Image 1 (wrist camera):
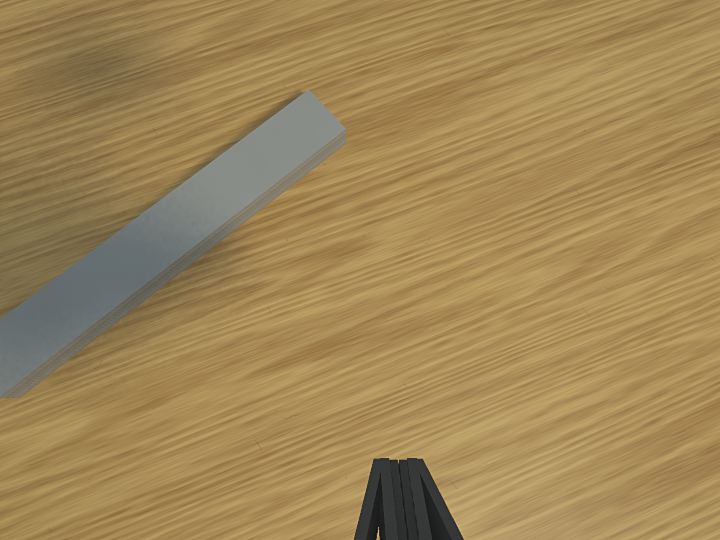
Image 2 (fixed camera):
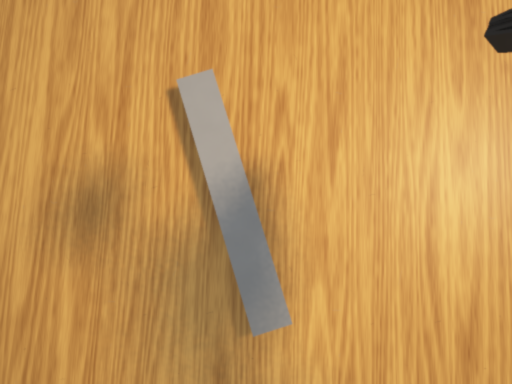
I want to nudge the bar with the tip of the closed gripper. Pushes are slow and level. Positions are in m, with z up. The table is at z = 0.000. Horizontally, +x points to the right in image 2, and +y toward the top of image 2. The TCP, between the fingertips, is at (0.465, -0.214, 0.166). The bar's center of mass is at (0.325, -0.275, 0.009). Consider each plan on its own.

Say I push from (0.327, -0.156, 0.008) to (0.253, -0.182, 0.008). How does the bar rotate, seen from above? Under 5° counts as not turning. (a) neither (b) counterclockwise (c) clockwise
b

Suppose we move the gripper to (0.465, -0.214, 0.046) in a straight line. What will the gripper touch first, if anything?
Nothing

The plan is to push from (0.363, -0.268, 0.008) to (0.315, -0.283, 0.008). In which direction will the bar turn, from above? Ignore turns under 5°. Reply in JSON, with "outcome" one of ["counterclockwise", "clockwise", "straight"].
{"outcome": "clockwise"}

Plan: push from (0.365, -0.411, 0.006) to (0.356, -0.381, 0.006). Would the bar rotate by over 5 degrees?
No.
